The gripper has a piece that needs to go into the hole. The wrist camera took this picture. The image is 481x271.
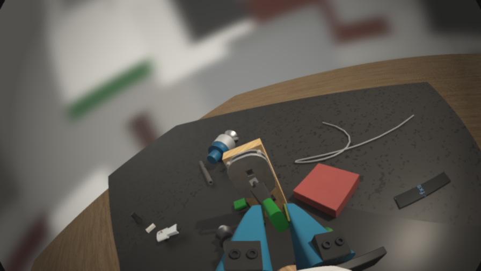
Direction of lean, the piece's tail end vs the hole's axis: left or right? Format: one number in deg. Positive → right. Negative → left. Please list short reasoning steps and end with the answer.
Tip at (253, 181)
50 mm back along its center line: (270, 208)
If it were straight, that would be at (257, 220)
The difference has a component of 13.6 px right
At about 1.33 px/mm, that's 13.6 / 1.33 = 10.2 mm
Its tail end leans asin(10.2 / 50) = 12° that way, so its tip points left
Final answer: 12
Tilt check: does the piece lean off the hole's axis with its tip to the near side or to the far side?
far side
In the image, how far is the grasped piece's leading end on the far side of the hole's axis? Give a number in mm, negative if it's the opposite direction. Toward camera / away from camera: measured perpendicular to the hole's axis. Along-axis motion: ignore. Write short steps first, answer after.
Tip at (253, 181), hole at (249, 172)
Gap along the axis ≈ 18.4 mm
Pushed straight in, it lands at (252, 171)
Its miss has a component of 1.2 px to the near side
Scale that way ≈ 0.74 px/mm
Offset = 1.2 / 0.74 = 1.6 mm
Final answer: -1.6
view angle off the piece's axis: 28°
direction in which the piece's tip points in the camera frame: [-0.18, -0.15, 0.97]
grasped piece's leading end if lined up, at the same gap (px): (250, 183)
